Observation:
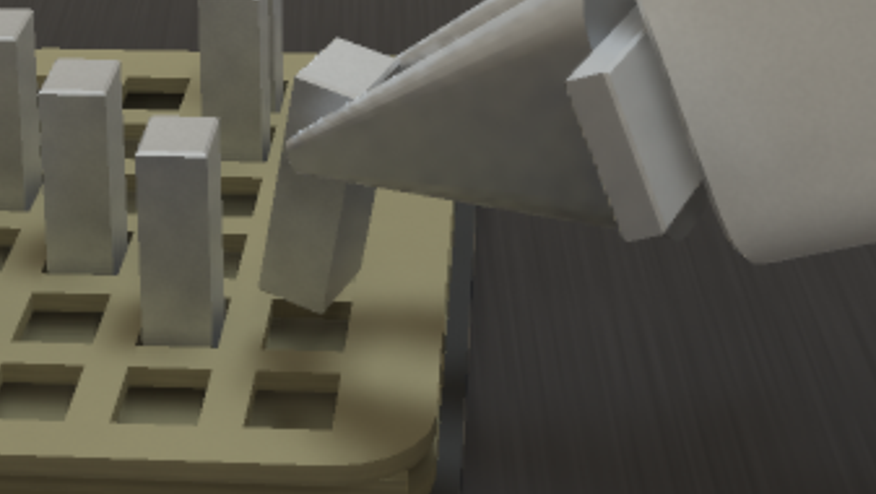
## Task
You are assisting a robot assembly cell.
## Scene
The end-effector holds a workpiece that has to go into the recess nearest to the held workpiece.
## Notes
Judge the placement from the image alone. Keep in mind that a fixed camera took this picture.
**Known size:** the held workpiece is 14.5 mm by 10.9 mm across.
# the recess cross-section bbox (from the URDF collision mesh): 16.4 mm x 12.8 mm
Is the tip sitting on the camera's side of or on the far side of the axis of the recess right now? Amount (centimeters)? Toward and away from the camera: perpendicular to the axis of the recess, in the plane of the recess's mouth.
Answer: Camera's side, 0.1 cm
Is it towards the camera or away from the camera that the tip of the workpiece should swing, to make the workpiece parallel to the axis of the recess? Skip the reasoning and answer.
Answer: Towards
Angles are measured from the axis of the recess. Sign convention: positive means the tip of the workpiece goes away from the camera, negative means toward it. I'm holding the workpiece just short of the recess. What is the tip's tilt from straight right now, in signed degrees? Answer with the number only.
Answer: 8
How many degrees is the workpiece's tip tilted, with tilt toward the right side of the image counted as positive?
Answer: -9°
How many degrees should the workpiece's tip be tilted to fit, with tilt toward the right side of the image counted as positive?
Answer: 9°
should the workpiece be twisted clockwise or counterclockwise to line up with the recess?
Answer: counterclockwise
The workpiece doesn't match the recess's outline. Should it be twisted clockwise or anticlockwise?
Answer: anticlockwise
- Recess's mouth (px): [307, 324]
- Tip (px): [309, 281]
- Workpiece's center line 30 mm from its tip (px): [339, 116]
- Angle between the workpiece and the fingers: 56°
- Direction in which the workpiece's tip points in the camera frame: [-0.15, 0.89, 0.43]
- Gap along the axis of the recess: 0.8 cm
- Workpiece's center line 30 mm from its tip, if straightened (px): [306, 101]
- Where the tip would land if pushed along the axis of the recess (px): [310, 329]
